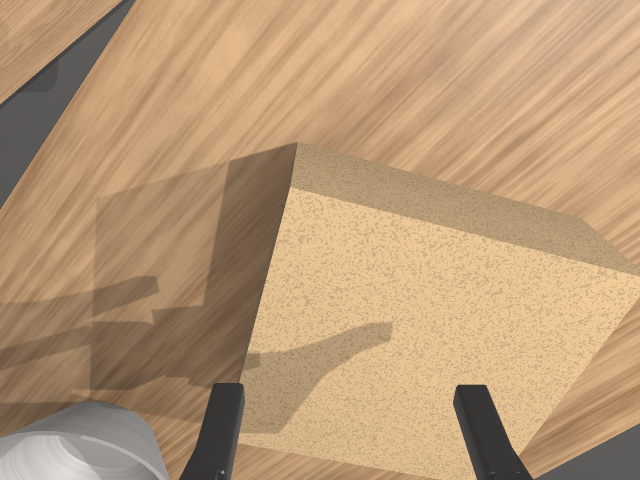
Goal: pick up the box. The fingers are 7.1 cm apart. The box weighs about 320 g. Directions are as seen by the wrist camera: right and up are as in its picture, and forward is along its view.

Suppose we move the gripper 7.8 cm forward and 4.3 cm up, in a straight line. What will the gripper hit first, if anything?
The box

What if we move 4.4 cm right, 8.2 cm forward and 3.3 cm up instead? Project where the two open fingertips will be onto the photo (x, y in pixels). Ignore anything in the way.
[354, 276] and [491, 276]

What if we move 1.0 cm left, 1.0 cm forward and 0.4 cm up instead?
[221, 372] and [418, 373]
